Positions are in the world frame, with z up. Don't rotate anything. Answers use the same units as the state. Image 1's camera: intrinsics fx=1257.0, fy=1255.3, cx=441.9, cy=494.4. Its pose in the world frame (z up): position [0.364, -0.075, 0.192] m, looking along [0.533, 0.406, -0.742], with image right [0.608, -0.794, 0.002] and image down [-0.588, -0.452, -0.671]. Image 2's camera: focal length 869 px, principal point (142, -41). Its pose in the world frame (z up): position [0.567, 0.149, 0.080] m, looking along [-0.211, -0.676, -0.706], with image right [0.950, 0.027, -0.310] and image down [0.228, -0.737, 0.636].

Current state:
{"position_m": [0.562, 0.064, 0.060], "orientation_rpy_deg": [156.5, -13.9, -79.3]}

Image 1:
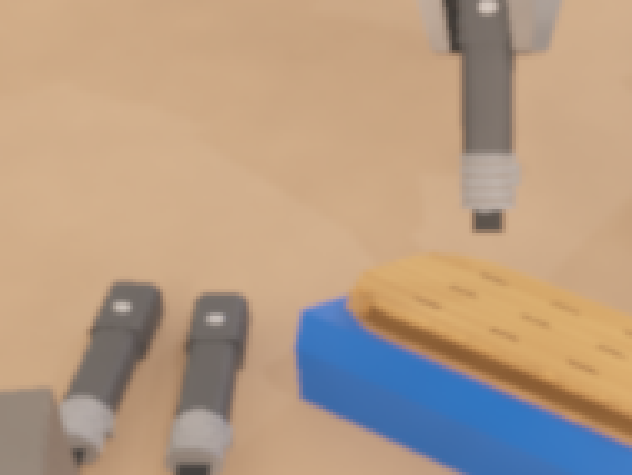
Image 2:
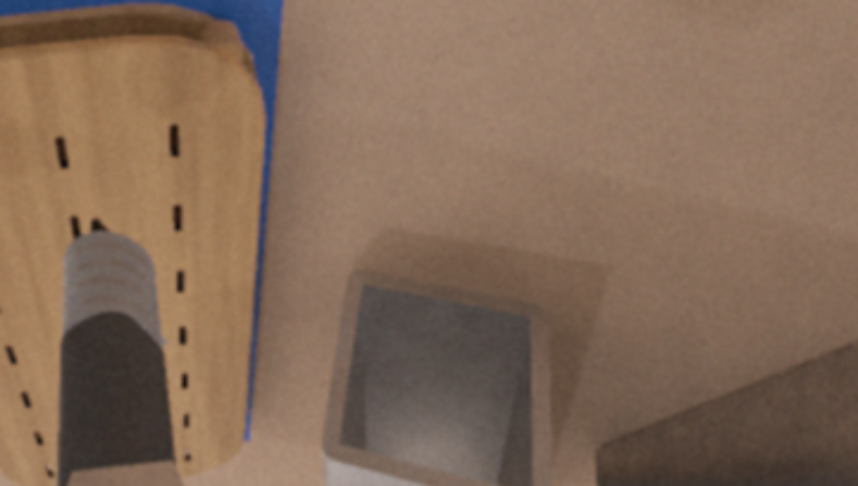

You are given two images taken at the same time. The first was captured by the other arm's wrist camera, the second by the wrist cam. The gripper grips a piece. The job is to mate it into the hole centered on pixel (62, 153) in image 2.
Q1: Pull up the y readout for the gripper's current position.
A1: 0.064
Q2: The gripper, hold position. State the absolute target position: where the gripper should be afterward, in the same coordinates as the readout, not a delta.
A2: [0.562, 0.064, 0.060]
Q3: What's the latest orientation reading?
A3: [156.5, -13.9, -79.3]
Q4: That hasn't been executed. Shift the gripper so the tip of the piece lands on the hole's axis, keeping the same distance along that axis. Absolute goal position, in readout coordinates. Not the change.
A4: [0.557, 0.064, 0.062]
